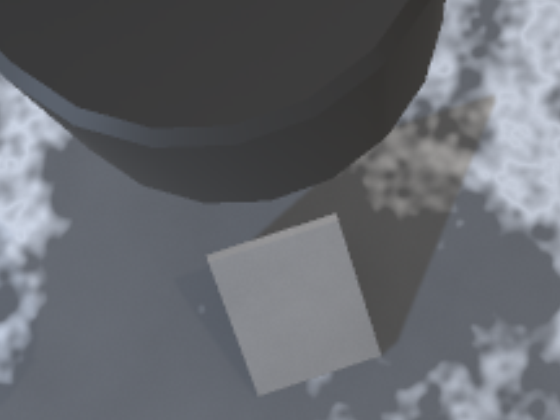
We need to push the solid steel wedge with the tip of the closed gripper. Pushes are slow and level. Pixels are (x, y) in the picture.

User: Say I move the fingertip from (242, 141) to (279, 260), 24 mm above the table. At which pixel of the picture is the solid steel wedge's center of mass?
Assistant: (292, 290)

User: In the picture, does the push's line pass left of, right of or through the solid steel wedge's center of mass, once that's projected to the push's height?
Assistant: Through it

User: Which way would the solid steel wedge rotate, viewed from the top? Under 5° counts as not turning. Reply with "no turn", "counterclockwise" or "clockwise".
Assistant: no turn
